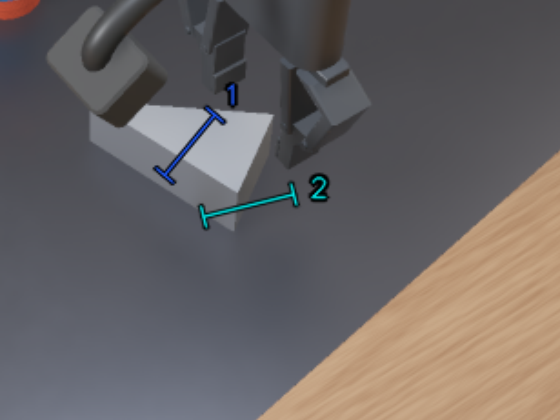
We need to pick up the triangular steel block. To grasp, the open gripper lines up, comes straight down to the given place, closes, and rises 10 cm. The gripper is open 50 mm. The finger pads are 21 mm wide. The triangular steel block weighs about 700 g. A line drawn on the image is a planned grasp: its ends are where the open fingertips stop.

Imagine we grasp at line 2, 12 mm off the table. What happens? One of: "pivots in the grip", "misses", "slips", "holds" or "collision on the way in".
slips
